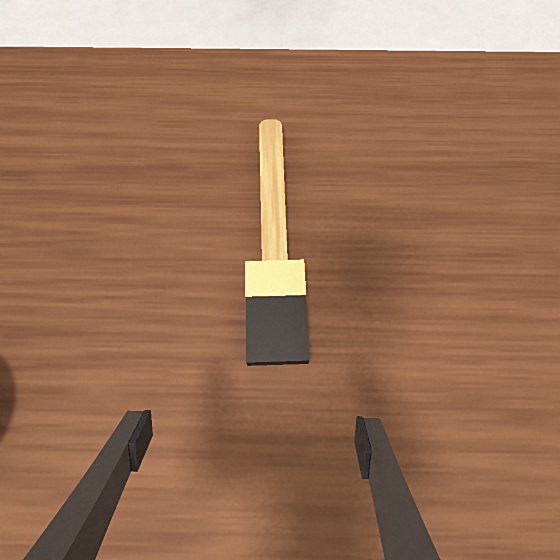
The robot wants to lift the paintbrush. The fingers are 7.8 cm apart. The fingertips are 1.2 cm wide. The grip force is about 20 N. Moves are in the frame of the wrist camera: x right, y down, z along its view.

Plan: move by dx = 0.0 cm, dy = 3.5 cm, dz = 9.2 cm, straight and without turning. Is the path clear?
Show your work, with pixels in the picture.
Path of the gripper's tip: [253, 425] to [262, 436]
Height above the table: 12.7 cm to 2.8 cm
Nothing is in the way.
Answer: Yes.
